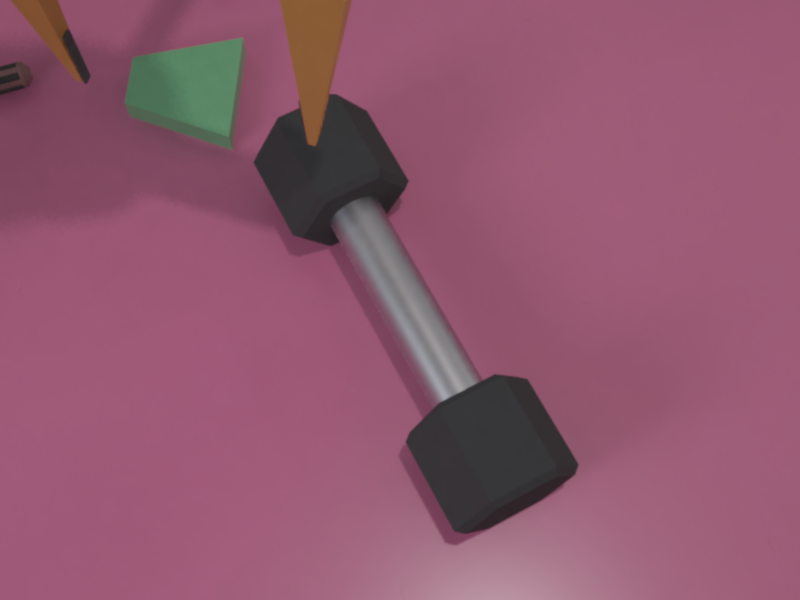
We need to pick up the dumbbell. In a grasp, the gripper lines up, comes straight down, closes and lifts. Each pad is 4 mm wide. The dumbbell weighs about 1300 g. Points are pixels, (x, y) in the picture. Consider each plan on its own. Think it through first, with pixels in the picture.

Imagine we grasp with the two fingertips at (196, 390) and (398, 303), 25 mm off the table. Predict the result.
Way in: a finger hits the dumbbell at (407, 294).
Answer: A finger hits the dumbbell on the way in.

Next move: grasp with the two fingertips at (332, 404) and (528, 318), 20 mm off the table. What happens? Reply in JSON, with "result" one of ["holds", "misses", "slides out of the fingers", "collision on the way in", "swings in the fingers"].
Way in: clear.
The fingers overlap it by 18 mm from their tips.
Width at the pads: 23 mm
Once gripped, the pads press on it head-on.
Weight: about 1300 g
Center of mass: (407, 305), 26 mm horizontally from the middle of where it's gripped
That's more twist than the pads can resist.
Answer: {"result": "swings in the fingers"}
